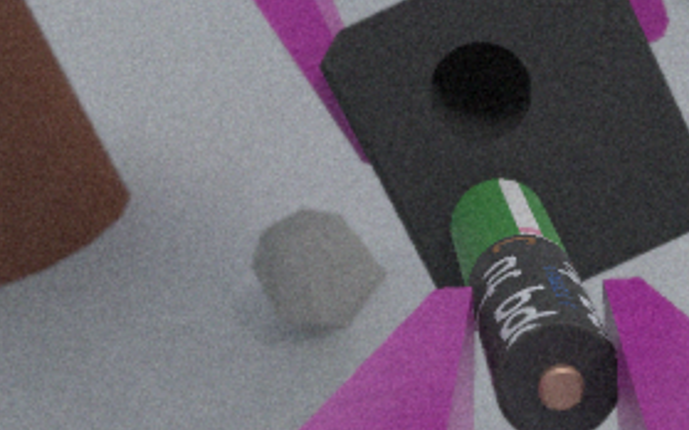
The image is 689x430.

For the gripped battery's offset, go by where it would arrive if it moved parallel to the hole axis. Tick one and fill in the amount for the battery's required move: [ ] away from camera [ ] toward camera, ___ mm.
Toward camera, 14.5 mm

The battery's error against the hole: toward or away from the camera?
Away

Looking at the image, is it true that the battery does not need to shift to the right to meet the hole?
Yes

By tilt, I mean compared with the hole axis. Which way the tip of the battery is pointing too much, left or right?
It points too much to the left.
